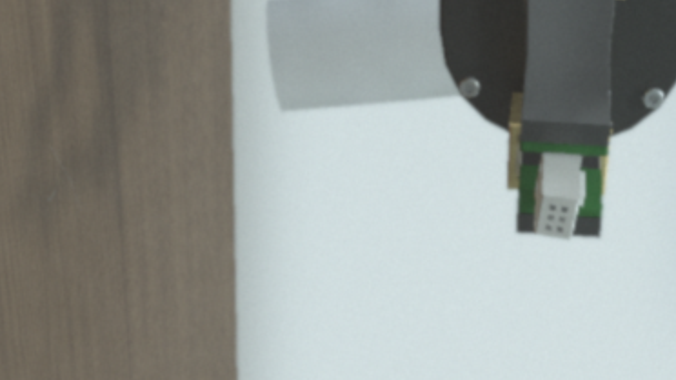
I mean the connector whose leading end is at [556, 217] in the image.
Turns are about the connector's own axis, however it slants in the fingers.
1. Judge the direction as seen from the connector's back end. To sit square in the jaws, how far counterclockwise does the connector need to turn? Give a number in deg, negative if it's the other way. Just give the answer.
-6.8

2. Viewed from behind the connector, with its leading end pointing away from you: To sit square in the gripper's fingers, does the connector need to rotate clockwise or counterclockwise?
clockwise

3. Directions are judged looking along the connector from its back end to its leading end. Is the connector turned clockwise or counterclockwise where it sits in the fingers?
counterclockwise

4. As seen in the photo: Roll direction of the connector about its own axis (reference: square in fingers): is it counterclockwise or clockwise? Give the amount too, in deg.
6.8° clockwise
